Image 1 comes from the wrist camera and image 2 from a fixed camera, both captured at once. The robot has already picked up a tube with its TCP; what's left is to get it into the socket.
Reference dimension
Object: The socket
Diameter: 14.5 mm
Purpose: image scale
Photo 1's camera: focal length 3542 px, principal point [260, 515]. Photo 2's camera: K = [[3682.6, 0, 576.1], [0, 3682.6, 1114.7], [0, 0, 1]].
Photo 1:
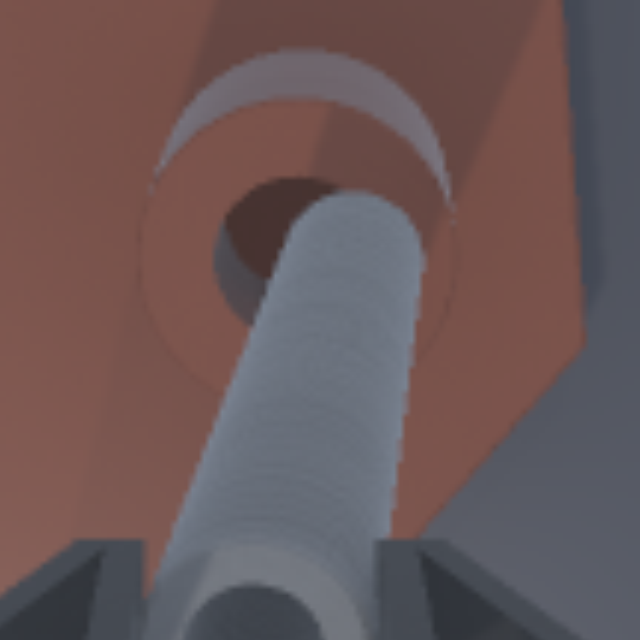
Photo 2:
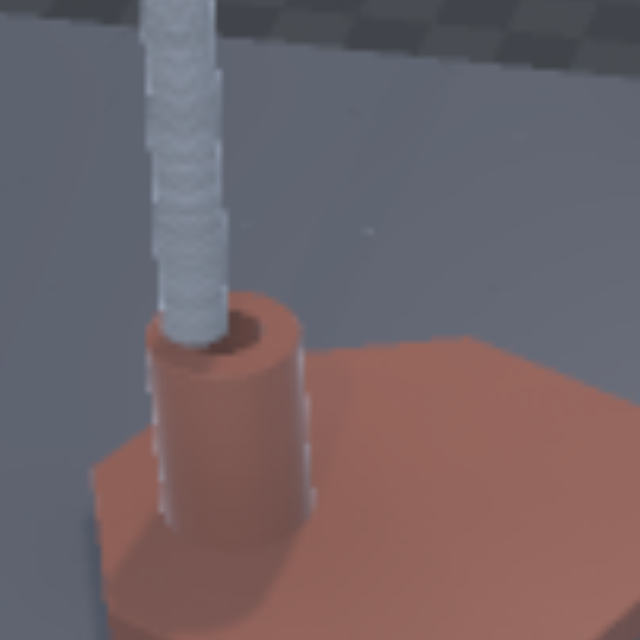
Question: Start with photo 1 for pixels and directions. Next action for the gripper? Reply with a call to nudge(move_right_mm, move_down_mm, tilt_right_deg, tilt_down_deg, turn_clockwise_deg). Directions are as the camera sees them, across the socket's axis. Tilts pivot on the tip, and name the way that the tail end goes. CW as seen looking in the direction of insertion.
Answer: nudge(-4.9, 0.1, 2, 1, 0)
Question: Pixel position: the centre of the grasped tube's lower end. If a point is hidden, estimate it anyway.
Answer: [353, 261]
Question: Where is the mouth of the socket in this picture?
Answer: [296, 259]
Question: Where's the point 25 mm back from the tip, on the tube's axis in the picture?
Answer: [341, 308]
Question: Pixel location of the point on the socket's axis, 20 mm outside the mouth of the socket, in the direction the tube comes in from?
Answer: [292, 299]
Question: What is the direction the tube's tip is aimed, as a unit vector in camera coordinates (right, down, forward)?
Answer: [0.06, -0.22, 0.97]
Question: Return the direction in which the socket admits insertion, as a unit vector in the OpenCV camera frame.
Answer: [0.03, -0.24, 0.97]
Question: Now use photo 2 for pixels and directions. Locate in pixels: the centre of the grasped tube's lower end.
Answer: [194, 326]
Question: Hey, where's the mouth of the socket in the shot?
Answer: [222, 332]
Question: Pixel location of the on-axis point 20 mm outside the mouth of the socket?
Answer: [214, 235]
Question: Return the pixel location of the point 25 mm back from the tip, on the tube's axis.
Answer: [188, 204]
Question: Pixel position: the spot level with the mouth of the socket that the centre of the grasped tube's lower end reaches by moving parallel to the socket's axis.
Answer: [195, 334]
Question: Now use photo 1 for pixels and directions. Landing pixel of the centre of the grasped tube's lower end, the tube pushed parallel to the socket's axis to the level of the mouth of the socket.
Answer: [353, 257]
